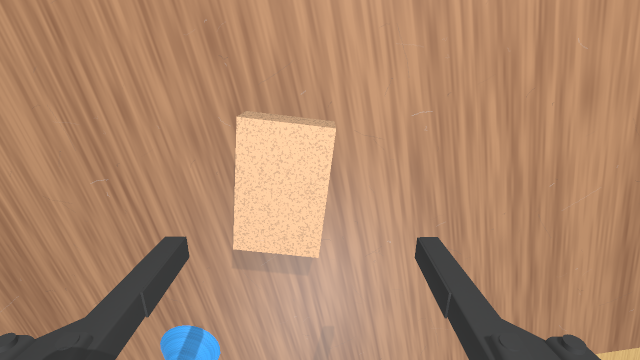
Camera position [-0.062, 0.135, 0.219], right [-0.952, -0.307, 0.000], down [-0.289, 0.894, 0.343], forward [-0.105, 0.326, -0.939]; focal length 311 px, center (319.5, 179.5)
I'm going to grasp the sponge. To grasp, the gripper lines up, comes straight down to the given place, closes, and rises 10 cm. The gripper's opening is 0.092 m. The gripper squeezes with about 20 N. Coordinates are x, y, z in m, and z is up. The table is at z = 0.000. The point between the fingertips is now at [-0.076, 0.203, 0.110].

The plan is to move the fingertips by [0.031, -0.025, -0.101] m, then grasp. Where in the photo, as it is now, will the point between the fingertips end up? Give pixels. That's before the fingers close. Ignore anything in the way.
[277, 121]

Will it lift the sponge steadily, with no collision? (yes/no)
yes
